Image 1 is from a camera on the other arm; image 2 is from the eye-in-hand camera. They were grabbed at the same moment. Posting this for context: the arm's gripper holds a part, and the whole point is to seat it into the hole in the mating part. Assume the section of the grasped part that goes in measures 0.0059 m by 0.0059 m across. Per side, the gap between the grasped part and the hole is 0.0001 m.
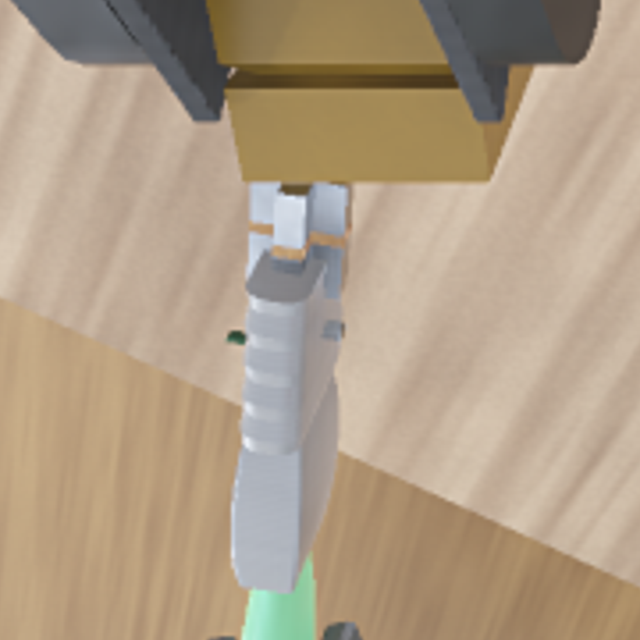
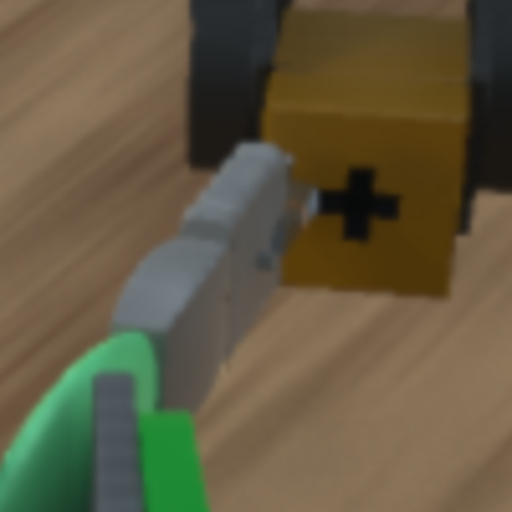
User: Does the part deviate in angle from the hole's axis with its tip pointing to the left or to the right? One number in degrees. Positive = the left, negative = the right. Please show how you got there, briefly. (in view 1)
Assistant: Tip at [303, 171]
30 mm back along its center line: [283, 524]
If it were straight, that would be at [372, 534]
The difference has a component of 86.4 px to the left
At about 15.11 px/mm, that's 86.4 / 15.11 = 5.7 mm
Its back end leans asin(5.7 / 30) = 11° that way, so its tip points to the right
Answer: -11
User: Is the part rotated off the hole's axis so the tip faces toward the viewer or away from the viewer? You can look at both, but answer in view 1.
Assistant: Toward
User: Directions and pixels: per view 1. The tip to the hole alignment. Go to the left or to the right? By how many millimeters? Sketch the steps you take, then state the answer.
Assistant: Tip at [303, 171], hole at [397, 123]
Gap along the axis ≈ 2.5 mm
Pushed straight in, it lands at [297, 137]
Its miss has a component of 100.9 px to the left
Scale that way ≈ 16.55 px/mm
Offset = 100.9 / 16.55 = 6.1 mm
Answer: Right, 6.1 mm
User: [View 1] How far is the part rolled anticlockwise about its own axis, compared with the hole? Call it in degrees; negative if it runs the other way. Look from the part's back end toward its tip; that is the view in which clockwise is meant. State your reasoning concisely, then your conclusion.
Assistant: Across its tip, its midline runs from [256, 162] to [351, 179]
Matched to the hole, that would run from [256, 163] to [351, 179]
So it's rolled about 0°
Answer: 0
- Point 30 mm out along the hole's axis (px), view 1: [457, 491]
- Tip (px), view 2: [279, 190]
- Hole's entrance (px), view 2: [358, 204]
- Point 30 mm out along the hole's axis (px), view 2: [339, 386]
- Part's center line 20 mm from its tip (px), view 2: [197, 301]
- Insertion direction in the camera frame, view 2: [0.15, -0.48, 0.86]
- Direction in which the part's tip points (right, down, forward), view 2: [0.36, -0.47, 0.81]
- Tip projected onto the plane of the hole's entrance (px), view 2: [282, 177]
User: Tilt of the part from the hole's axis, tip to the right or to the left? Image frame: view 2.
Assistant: Right
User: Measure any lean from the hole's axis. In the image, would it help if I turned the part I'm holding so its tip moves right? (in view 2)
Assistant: No
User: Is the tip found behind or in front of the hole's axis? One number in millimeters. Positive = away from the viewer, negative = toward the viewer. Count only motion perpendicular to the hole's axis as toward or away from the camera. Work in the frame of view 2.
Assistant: -1.3
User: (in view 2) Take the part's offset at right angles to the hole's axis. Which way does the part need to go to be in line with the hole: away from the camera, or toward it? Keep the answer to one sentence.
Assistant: It needs to go away from the camera.
